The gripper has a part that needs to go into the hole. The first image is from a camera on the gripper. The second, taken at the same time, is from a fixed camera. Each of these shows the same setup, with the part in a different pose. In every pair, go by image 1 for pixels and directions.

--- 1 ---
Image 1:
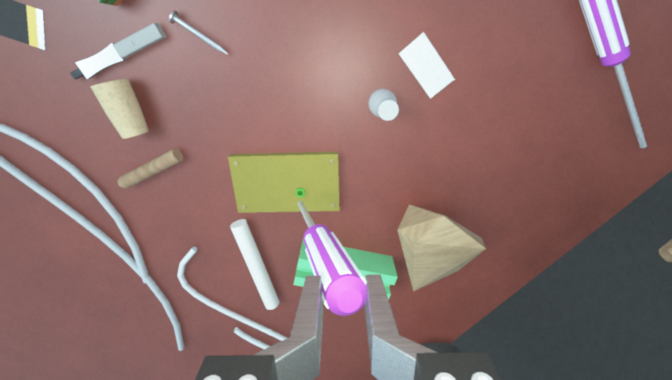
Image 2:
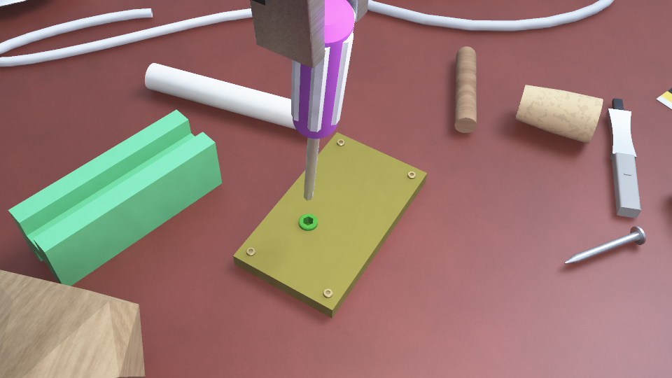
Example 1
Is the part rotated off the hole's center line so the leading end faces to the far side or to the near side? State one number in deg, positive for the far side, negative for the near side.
16
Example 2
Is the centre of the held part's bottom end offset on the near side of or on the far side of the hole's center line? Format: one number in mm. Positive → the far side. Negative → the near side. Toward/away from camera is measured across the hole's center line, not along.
-2.8

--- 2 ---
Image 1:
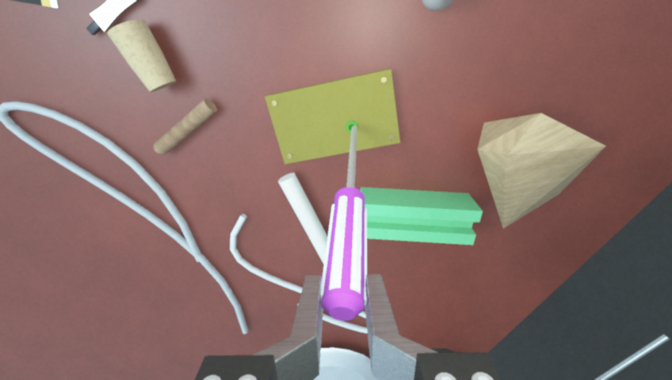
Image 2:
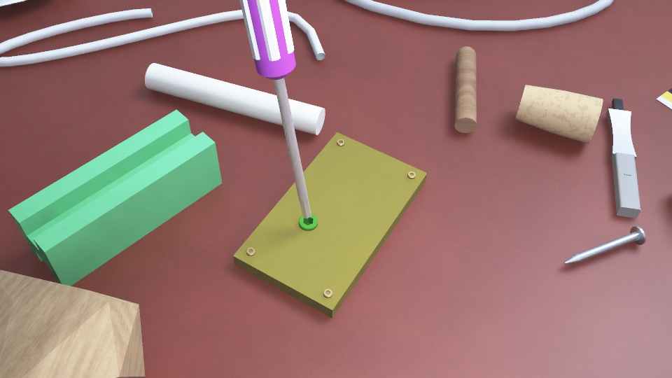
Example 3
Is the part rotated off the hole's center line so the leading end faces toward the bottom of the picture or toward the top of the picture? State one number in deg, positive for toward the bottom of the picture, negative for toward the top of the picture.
-13
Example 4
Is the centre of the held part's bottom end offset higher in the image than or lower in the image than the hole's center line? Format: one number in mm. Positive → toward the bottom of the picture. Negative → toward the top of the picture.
-1.1

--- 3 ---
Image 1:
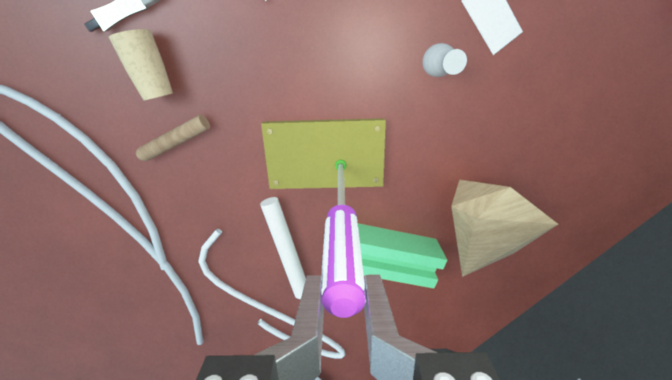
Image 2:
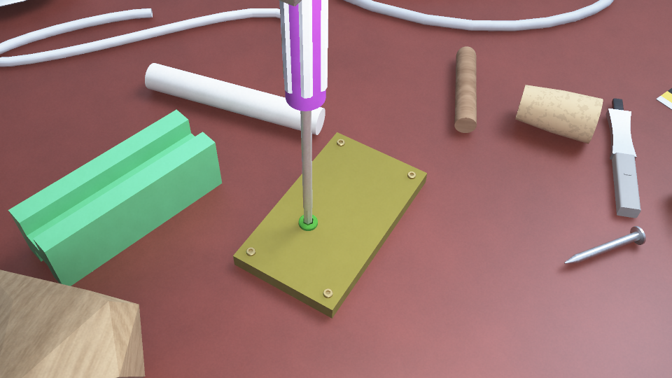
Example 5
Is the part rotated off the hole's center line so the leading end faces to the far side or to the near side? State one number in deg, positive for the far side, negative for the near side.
0
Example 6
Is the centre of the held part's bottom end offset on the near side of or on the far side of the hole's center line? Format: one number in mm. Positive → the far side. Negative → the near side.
0.0
